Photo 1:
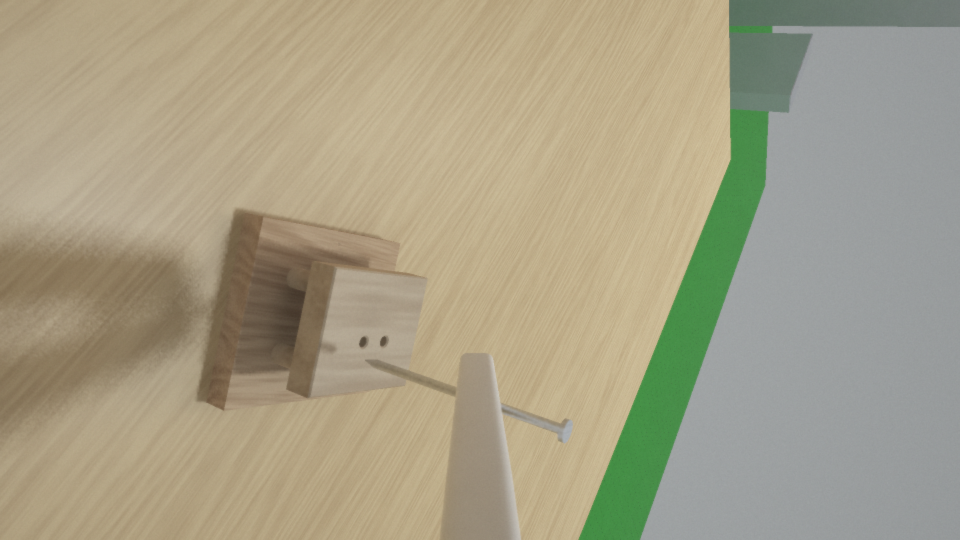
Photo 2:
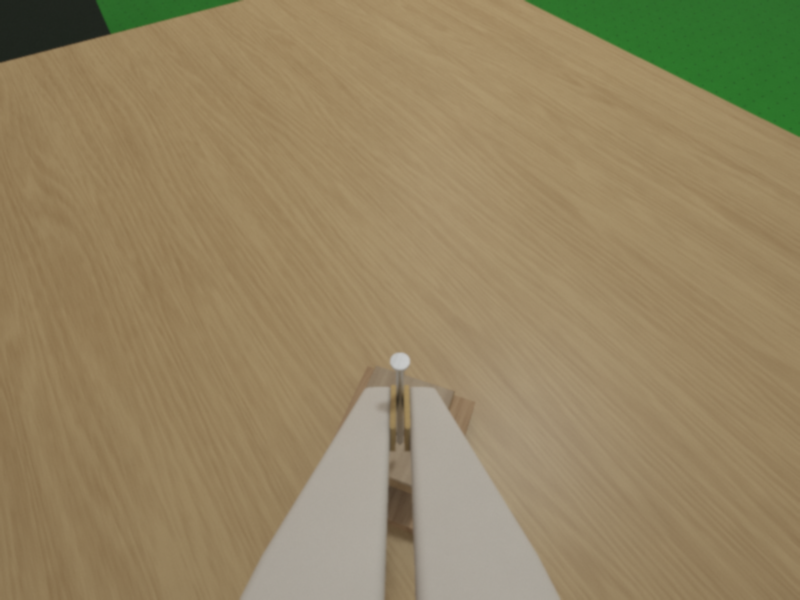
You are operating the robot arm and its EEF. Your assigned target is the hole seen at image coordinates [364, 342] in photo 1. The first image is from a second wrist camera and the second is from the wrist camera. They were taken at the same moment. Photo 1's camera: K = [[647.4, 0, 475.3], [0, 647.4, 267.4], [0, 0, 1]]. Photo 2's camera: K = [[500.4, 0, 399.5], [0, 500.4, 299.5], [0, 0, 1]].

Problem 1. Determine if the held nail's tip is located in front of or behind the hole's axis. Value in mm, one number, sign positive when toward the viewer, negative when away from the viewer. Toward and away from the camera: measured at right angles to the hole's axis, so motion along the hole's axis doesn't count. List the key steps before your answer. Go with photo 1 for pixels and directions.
Photo 1: tip at [365, 360], hole at [364, 342]
Photo 2: tip at [400, 445], hole at [399, 433]
Let g be the gap along the axis, d the offset away from photo 1's camera, and s the offset downward in photo 1
s ≈ 3.7 mm
In photo 1 it looks 1.6 mm out along the axis: 0.79 g + 0.62 d - 0.01 s = 1.6
In photo 2 it looks 0.0 mm across the axis (right is positive): 0.56 d + 0.83 s = 0.0
Solving: g = 6.4 mm, d = -5.5 mm
Final answer: +5.5

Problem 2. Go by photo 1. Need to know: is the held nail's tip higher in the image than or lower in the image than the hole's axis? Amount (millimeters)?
lower, 3.7 mm
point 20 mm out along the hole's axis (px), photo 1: [431, 365]
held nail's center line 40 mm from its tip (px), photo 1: [521, 415]
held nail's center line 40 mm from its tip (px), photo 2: [400, 381]
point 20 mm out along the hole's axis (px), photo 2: [399, 405]
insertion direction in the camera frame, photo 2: [0.00, 0.61, 0.79]
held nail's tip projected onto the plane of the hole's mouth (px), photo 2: [400, 452]
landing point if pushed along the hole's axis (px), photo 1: [344, 352]
